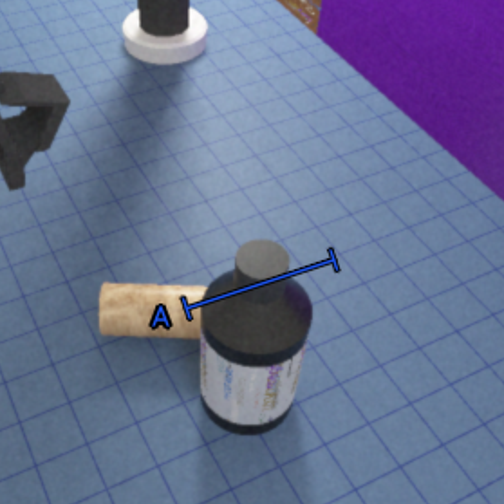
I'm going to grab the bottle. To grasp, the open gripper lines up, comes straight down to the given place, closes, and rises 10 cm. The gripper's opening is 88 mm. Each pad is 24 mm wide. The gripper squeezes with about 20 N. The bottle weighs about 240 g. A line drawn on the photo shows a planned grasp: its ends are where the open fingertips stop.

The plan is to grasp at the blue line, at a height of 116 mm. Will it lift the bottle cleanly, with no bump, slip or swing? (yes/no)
yes
